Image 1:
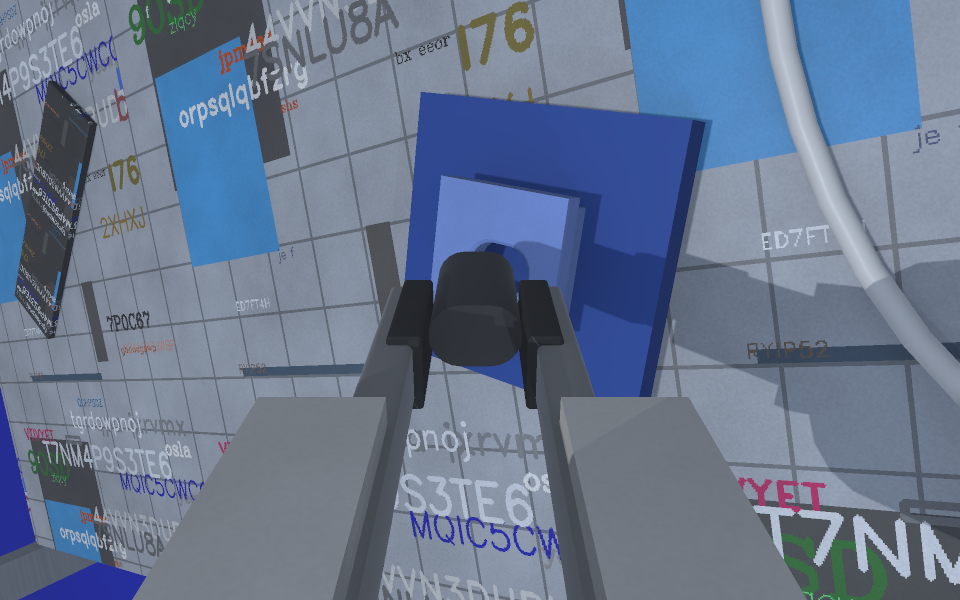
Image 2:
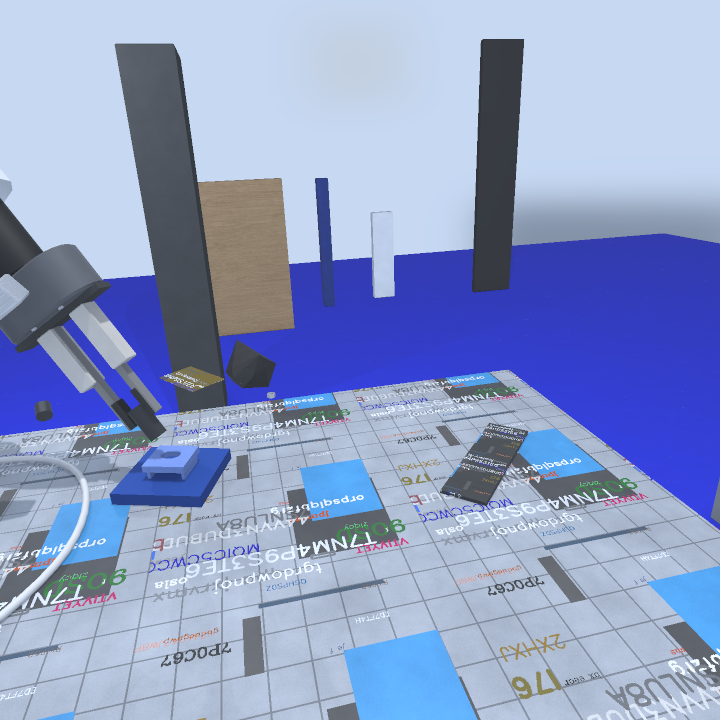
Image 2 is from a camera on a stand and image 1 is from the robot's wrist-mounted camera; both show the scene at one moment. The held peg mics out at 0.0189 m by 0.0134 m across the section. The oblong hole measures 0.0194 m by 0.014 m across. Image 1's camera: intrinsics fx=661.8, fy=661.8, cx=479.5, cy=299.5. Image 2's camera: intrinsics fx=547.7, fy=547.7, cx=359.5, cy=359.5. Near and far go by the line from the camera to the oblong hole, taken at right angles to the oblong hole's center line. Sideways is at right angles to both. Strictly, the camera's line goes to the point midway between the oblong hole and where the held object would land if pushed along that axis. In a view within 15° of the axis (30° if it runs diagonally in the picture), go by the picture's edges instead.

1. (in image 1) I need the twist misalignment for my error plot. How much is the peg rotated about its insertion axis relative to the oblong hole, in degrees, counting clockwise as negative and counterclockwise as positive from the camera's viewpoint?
5°
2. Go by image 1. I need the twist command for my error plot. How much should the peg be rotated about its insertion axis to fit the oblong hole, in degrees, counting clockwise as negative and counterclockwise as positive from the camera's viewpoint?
-5°
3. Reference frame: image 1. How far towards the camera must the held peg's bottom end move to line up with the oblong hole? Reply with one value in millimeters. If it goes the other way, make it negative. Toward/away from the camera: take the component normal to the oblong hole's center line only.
-7
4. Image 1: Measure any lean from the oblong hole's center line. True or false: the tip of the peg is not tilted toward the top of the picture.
False
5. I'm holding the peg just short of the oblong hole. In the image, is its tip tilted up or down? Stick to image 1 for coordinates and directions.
Up
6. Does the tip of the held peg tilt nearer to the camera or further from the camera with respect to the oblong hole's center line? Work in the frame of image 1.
Further
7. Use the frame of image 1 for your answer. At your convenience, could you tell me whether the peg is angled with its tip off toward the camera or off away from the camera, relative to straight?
Away
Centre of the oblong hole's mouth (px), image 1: (497, 269)
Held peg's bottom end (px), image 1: (476, 277)
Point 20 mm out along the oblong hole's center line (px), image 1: (455, 278)
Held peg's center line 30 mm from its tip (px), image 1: (475, 325)
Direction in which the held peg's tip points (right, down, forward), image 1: [0.00, -0.36, 0.93]
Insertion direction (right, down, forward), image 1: [0.55, -0.16, 0.82]
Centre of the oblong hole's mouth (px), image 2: (170, 454)
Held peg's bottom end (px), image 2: (158, 436)
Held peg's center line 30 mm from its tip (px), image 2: (139, 411)
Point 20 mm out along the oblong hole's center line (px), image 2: (167, 436)
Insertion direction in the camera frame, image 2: [0.04, 0.93, 0.36]
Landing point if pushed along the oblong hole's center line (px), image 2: (162, 455)
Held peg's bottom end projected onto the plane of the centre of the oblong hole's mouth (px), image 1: (519, 266)
